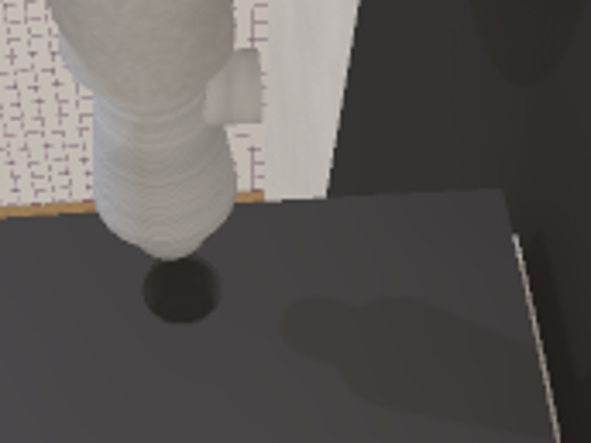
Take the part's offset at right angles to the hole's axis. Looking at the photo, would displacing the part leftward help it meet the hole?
No
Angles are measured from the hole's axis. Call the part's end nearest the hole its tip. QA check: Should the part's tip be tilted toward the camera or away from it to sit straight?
The tip should be tilted 2° toward the camera.
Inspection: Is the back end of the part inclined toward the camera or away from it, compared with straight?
The back end is inclined 2° toward the camera.
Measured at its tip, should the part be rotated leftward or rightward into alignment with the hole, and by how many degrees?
Leftward, 2°
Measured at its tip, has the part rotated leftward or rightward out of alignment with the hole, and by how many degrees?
Rightward, 2°
